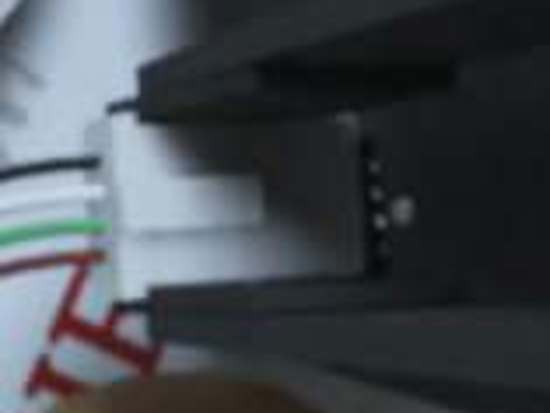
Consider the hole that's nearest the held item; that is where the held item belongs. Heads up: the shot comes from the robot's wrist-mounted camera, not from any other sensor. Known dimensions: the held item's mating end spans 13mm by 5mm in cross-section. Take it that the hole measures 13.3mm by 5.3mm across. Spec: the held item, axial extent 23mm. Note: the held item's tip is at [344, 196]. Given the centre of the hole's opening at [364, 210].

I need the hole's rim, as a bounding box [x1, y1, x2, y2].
[336, 135, 392, 285]
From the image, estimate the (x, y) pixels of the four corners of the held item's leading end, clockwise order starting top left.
[322, 123], [359, 116], [367, 273], [330, 273]
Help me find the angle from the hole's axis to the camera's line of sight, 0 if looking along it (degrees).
54
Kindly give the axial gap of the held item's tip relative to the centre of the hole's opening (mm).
4.7
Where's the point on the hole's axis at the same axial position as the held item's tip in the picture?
[318, 220]
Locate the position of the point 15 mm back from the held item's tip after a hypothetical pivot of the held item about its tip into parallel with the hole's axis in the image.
[187, 228]
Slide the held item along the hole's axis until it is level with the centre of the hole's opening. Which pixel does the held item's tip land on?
[391, 187]
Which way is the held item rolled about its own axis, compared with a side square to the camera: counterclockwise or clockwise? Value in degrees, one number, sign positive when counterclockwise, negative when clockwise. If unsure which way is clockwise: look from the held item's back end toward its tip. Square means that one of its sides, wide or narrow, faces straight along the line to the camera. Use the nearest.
2
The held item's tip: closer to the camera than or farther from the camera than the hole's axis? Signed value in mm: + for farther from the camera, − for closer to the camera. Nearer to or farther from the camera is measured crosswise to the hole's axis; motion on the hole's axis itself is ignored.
-4.4
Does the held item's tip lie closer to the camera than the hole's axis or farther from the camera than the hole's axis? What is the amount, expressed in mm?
4.4 mm closer
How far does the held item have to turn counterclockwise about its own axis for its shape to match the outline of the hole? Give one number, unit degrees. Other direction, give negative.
-4
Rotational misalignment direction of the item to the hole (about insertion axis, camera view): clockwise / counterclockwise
counterclockwise
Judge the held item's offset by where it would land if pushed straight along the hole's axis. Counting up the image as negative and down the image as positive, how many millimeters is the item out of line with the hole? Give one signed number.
-1.5 mm
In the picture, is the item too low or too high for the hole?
It's too high in the picture.
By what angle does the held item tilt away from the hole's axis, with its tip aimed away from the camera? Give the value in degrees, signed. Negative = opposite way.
1
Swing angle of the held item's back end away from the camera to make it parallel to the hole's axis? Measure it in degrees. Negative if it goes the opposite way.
1
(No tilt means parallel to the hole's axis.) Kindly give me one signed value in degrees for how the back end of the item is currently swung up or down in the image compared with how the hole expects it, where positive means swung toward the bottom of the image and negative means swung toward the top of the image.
-7°
